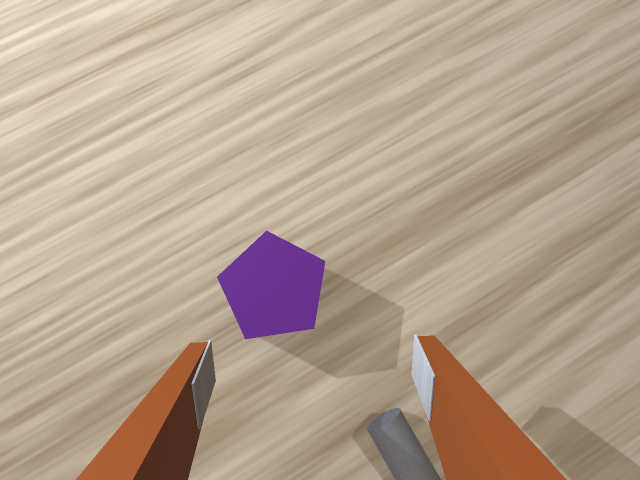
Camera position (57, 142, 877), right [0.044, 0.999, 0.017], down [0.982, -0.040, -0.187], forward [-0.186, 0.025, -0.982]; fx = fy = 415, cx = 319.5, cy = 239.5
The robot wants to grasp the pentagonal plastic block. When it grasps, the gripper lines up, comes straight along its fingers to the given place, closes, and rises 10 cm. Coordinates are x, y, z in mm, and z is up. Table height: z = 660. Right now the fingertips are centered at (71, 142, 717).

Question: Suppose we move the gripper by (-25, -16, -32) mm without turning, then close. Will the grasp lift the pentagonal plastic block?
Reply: Yes.

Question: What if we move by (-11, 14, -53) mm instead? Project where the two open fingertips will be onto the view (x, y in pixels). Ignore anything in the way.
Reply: (266, 327) and (412, 322)

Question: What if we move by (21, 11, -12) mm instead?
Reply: (250, 412) and (438, 406)

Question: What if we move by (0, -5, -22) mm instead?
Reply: (213, 356) and (388, 350)

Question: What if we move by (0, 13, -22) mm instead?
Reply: (255, 354) and (429, 348)
